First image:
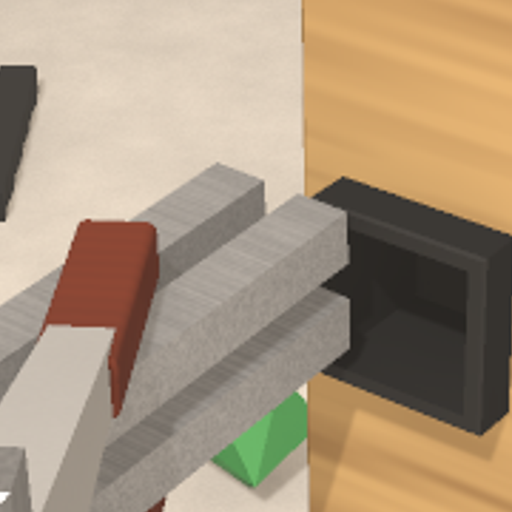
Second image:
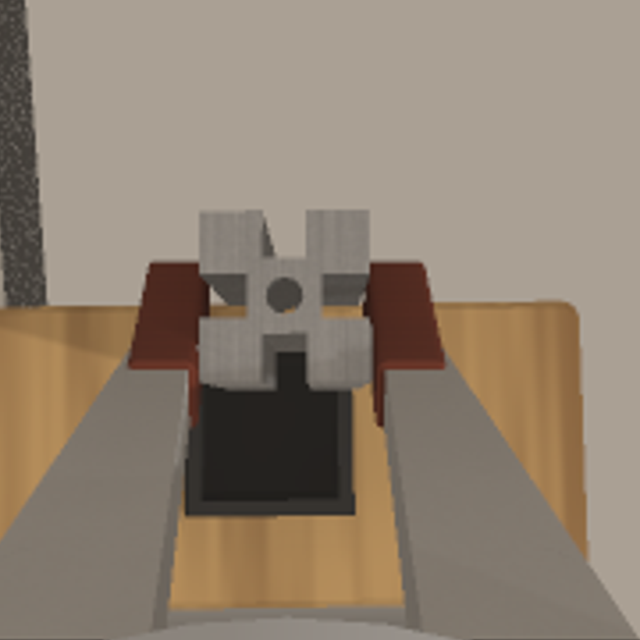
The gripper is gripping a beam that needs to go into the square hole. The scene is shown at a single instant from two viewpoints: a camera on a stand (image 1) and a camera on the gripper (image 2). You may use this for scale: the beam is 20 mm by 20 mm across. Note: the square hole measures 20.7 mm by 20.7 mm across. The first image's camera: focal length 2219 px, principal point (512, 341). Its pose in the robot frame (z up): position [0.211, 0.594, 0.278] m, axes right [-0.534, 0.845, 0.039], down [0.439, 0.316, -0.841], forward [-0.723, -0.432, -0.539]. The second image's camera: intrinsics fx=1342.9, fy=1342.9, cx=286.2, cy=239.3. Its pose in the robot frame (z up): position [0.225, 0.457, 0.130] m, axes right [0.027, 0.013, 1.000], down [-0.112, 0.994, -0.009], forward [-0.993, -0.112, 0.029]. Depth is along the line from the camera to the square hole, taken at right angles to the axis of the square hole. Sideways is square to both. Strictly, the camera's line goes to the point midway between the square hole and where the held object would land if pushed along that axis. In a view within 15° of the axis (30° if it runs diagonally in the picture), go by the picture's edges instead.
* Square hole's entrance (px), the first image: (394, 318)
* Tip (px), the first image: (284, 255)
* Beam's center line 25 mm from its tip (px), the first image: (151, 352)
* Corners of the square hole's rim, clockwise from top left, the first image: (325, 220), (468, 271), (463, 416), (327, 362)
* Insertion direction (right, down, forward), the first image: [0.53, -0.44, 0.72]
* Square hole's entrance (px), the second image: (269, 430)
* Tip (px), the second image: (293, 322)
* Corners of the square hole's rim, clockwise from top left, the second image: (200, 362), (336, 361), (339, 499), (200, 501)
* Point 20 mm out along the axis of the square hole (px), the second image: (271, 435)
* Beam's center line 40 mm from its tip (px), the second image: (286, 300)
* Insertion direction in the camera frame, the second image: [-0.03, 0.11, 0.99]
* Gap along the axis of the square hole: 0.8 mm
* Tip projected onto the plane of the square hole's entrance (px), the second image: (293, 322)
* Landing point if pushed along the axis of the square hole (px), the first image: (288, 252)

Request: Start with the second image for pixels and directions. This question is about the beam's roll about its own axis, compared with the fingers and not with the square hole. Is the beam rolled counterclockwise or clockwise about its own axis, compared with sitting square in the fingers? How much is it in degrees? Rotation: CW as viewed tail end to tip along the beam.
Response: 0.0°

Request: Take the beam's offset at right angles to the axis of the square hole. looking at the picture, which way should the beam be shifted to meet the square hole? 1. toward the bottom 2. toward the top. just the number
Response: 1

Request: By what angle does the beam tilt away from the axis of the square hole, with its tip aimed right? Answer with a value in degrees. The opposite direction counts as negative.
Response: 3.1

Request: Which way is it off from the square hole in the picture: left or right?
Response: Right

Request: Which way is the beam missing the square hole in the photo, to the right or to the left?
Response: It's missing it to the right.

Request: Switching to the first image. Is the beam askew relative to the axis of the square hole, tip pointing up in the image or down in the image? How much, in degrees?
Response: Up, 1.5°
